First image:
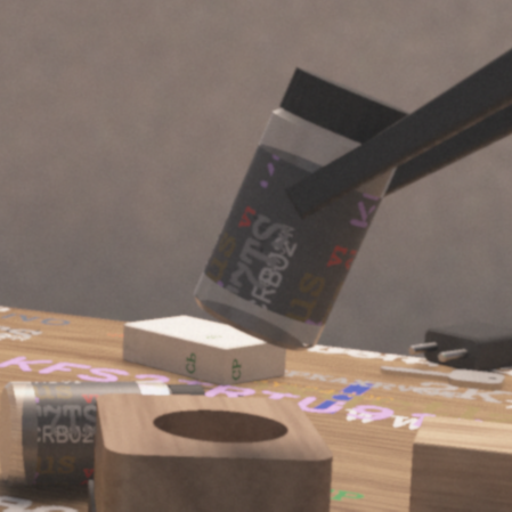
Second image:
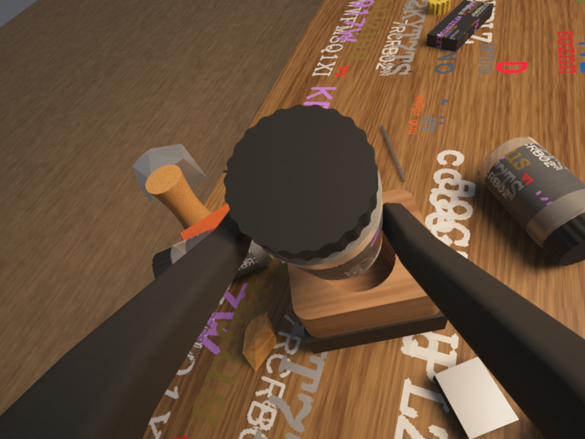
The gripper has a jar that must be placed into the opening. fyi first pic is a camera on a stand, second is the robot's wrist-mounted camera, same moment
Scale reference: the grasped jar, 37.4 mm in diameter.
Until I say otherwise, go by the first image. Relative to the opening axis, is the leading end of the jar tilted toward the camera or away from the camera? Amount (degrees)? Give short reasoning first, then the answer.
If it were straight, the jar would be seen about 80° from end-on
It's seen about 80° from end-on
Its back end leans 80 - 80 = 0°
So: 0°
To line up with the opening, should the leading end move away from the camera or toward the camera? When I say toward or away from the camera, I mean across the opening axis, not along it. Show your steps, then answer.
The first image: leading end at (251, 325), opening at (220, 425)
The second image: leading end at (336, 236), opening at (355, 255)
Let g be the gap along the axis, d the offset away from the first image's camera, and s the offset to the right in the first image
s ≈ 7.7 mm
In the first image it looks 29.1 mm out along the axis: 0.97 g + 0.24 d = 29.1
In the second image it looks -6.1 mm across the axis (right is positive): 1.0 d - 0.08 s = -6.1
Solving: g = 31.4 mm, d = -5.5 mm
So: Away
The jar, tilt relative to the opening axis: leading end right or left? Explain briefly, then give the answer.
Leading end at (251, 325)
50 mm back along its center line: (322, 165)
If it were straight, that would be at (259, 150)
The difference has a component of 63.6 px right
At about 3.61 px/mm, that's 63.6 / 3.61 = 17.6 mm
Its back end leans asin(17.6 / 50) = 21° that way, so its leading end points left
So: Left
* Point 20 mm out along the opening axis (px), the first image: (223, 358)
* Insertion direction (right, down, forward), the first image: [-0.03, 0.99, 0.12]
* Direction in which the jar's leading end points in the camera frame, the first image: [-0.37, 0.91, 0.18]
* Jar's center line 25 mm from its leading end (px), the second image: (327, 223)
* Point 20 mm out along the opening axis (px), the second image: (350, 234)
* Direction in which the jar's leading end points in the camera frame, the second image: [0.25, 0.24, 0.94]
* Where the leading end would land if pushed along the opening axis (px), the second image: (345, 270)
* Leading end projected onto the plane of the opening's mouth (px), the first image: (246, 432)
